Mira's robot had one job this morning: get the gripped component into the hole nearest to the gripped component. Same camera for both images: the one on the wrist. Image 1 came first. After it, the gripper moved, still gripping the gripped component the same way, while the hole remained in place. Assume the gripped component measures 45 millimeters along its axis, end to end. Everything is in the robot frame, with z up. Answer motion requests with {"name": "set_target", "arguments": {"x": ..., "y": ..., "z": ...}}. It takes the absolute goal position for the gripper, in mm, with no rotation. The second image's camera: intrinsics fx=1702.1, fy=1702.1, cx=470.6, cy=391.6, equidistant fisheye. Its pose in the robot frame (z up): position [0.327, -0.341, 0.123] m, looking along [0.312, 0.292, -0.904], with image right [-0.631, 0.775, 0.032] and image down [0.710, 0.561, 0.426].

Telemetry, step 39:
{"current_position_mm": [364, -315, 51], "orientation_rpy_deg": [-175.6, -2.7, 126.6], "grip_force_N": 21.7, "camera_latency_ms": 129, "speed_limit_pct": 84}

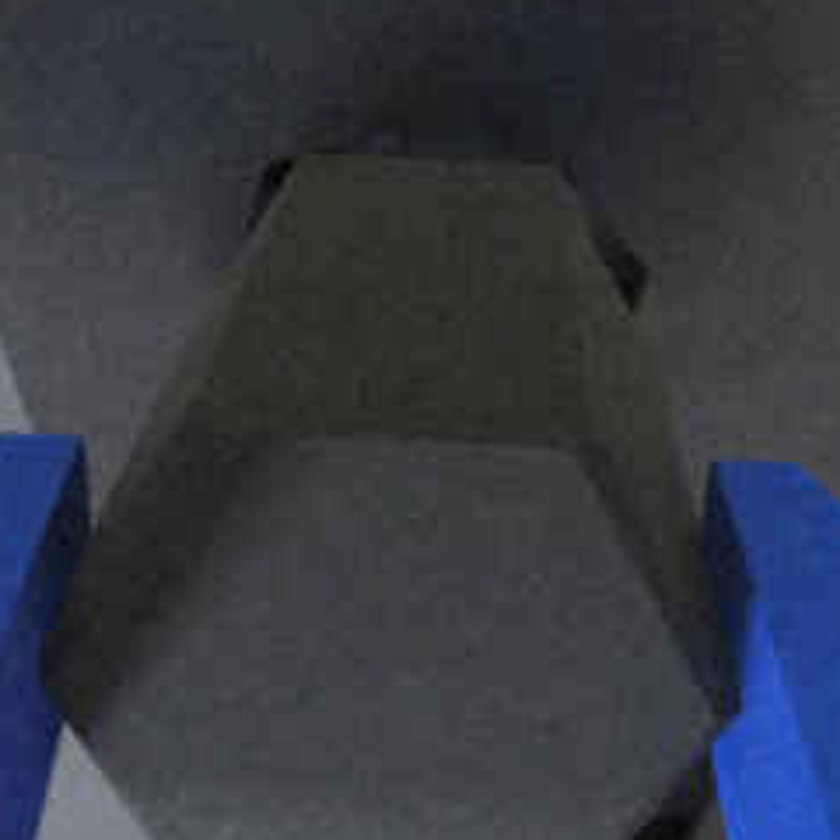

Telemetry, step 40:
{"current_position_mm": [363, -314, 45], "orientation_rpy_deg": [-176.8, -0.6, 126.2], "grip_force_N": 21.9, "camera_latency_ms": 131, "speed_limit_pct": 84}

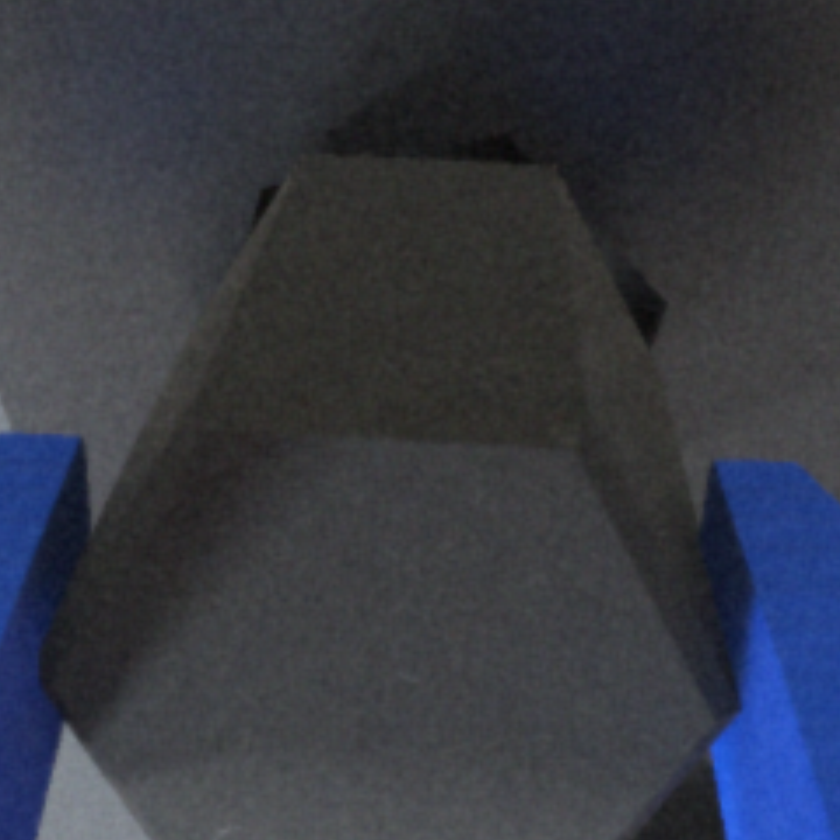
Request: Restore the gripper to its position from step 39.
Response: {"name": "set_target", "arguments": {"x": 364, "y": -315, "z": 51}}
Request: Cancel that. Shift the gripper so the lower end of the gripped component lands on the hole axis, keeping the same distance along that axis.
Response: {"name": "set_target", "arguments": {"x": 363, "y": -313, "z": 45}}
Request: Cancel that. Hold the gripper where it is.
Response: {"name": "set_target", "arguments": {"x": 363, "y": -314, "z": 45}}
